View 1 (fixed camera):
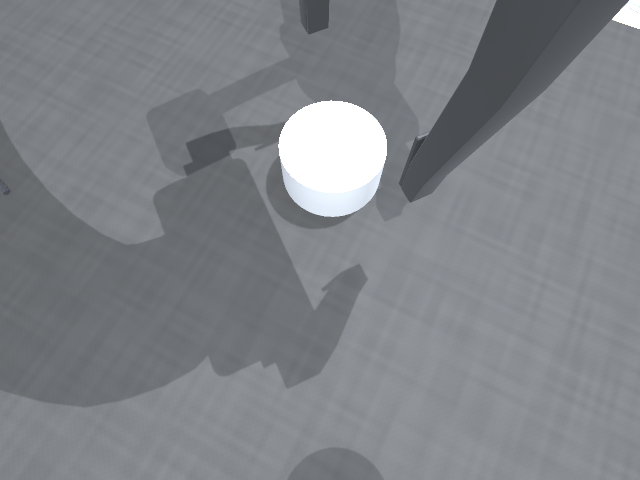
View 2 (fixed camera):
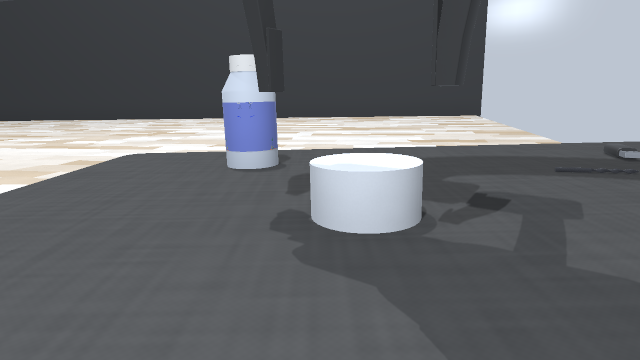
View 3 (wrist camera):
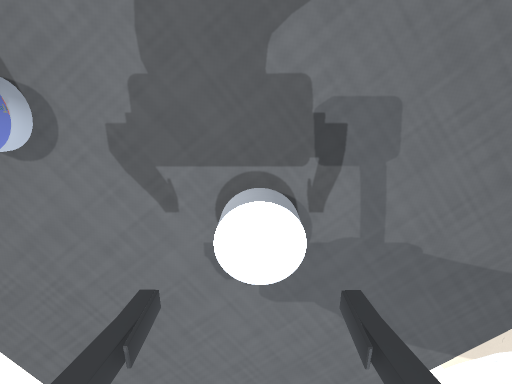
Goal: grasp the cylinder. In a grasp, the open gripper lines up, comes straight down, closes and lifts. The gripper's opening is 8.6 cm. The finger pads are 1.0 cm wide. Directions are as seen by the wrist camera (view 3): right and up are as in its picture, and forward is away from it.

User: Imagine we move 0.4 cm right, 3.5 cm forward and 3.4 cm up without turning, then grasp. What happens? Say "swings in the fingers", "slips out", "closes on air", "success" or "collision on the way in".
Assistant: success
